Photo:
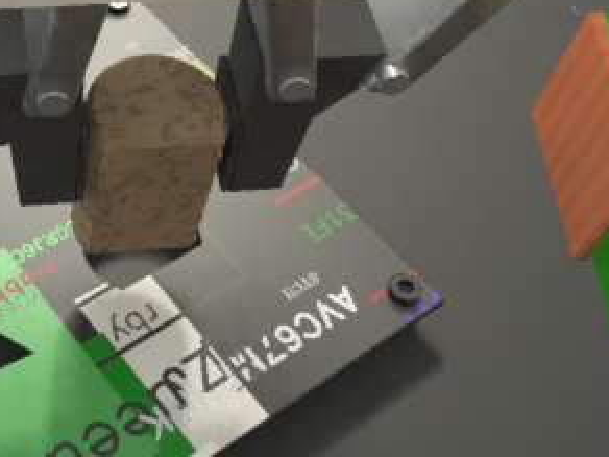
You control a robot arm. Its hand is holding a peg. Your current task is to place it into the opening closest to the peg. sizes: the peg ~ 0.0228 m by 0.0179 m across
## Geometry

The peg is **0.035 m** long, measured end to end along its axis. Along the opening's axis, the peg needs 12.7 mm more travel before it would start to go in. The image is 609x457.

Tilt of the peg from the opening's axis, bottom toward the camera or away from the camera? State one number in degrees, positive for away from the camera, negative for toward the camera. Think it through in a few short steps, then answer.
If it were straight, the peg would be seen about 36° from end-on
It's seen about 30° from end-on
Its tail end leans 36 - 30 = 6° toward the camera, so its bottom points away from the camera
So: 6
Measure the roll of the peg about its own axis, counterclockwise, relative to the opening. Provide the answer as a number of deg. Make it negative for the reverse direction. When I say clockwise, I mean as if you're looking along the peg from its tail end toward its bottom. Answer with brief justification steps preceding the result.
Across its bottom, its midline runs from (78, 224) to (189, 217)
Matched to the opening, that would run from (87, 248) to (178, 195)
So it's rolled about 28° clockwise
So: -28
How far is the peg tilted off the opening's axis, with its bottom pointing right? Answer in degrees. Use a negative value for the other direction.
-3
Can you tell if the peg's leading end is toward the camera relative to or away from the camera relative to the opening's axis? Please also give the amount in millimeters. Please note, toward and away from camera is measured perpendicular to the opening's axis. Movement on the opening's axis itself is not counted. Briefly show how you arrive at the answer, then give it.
Bottom at (134, 221), opening at (142, 242)
Gap along the axis ≈ 12.7 mm
Pushed straight in, it lands at (129, 261)
Its miss has a component of 20.2 px toward the camera
Scale that way ≈ 4.4 px/mm
Offset = 20.2 / 4.4 = 4.6 mm
So: 4.6 mm toward
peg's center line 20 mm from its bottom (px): (146, 161)
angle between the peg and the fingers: 5 degrees
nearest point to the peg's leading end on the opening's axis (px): (147, 202)
